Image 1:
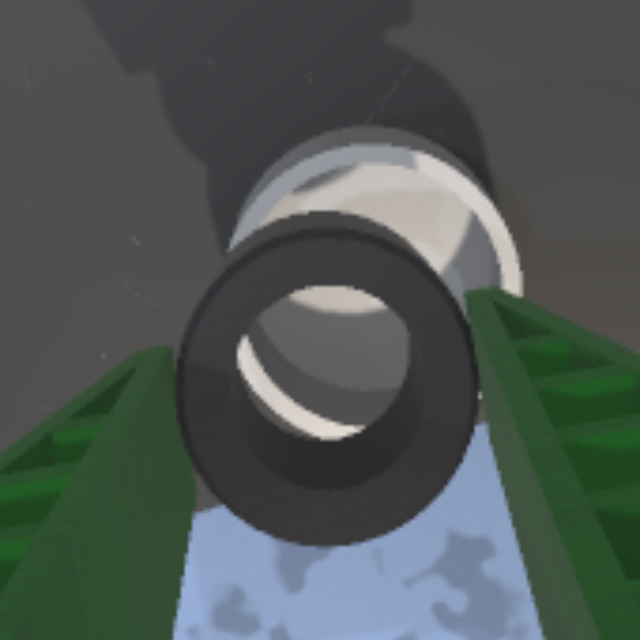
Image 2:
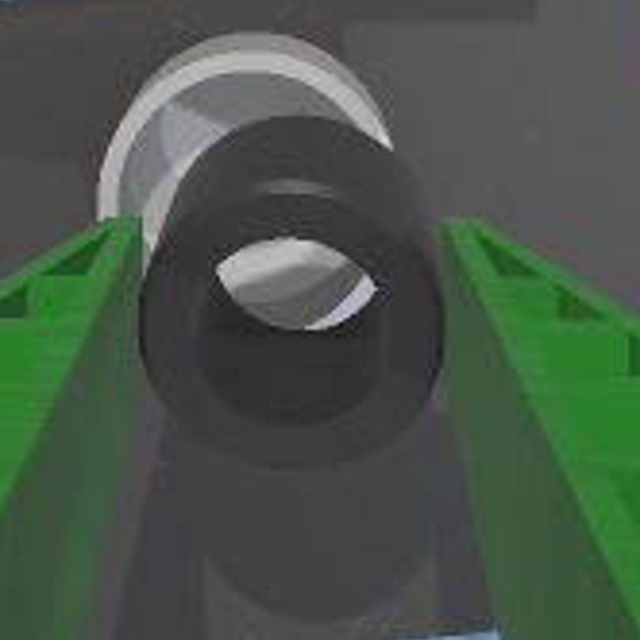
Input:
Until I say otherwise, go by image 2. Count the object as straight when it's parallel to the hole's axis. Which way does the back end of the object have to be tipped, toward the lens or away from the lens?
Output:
Toward the lens
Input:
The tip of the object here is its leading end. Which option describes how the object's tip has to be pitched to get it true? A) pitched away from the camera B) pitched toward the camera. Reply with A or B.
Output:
A
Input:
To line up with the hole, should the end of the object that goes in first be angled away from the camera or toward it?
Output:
away
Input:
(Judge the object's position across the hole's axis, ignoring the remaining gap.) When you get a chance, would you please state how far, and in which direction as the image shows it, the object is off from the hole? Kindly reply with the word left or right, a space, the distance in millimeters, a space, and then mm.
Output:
right 5.8 mm
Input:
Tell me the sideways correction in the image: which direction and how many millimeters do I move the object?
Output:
Left, 5.8 mm
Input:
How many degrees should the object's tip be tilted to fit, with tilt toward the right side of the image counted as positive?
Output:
-2.9°
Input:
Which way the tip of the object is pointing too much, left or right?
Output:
It points too much to the right.
